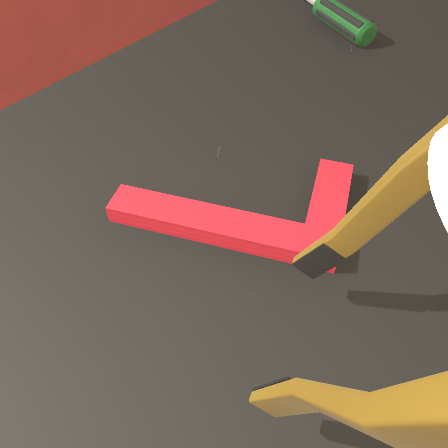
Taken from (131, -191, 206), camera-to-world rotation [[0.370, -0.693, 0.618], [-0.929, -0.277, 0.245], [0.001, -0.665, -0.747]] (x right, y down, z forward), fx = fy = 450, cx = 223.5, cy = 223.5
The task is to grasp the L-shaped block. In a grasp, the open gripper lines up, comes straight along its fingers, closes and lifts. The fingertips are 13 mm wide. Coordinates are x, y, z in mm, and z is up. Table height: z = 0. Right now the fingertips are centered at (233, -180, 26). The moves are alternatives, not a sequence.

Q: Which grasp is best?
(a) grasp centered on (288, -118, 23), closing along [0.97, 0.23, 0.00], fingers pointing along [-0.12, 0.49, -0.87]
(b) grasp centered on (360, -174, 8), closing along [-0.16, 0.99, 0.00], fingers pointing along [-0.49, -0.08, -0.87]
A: (b)
